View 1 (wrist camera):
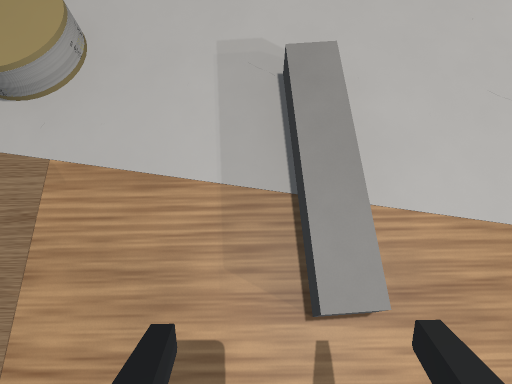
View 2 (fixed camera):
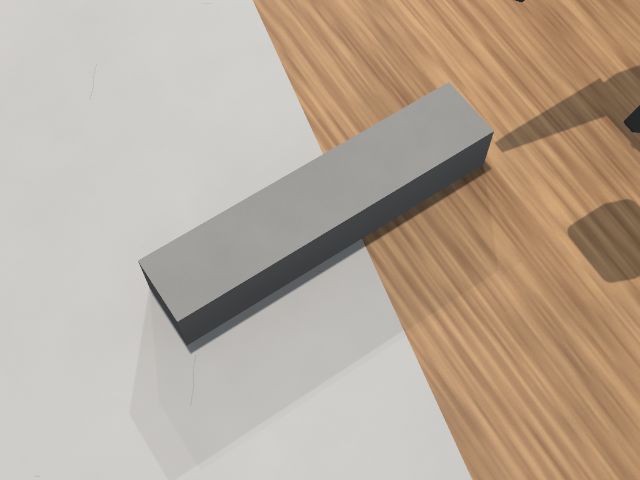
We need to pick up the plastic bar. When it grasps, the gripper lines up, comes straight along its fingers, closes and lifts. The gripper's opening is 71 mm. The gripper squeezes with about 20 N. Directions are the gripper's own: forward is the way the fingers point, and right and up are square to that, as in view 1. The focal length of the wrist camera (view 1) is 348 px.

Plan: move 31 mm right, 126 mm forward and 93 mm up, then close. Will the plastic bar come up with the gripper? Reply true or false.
false

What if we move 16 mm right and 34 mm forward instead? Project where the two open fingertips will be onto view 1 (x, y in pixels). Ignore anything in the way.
(234, 274) and (416, 271)

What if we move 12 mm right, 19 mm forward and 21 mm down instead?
(226, 344) and (418, 342)

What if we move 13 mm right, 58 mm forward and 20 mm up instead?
(230, 204) and (392, 201)

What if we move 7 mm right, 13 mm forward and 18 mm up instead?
(201, 260) and (425, 257)

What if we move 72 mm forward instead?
(207, 233) and (351, 231)

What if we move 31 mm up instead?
(165, 243) and (427, 239)

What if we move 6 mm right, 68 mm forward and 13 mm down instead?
(219, 259) and (362, 257)
